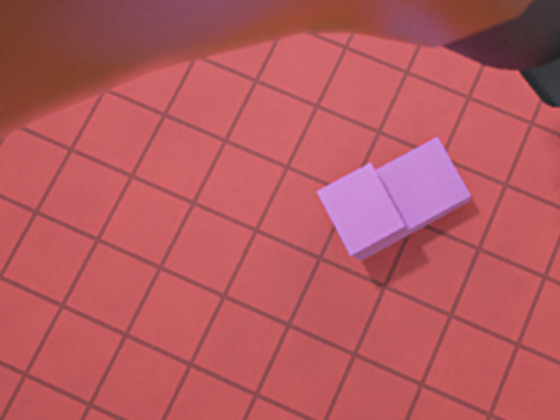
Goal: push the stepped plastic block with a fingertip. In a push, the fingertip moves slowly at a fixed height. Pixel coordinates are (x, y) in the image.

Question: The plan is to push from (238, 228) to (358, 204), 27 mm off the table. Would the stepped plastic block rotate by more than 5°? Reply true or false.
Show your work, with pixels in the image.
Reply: In the image, it goes mostly right.
The center of mass is at (388, 203). Projected to the push's height, it's at (385, 199).
The push's line passes through the center of mass.
Pushing right, through the center of mass, slides it with almost no turn.
Answer: false
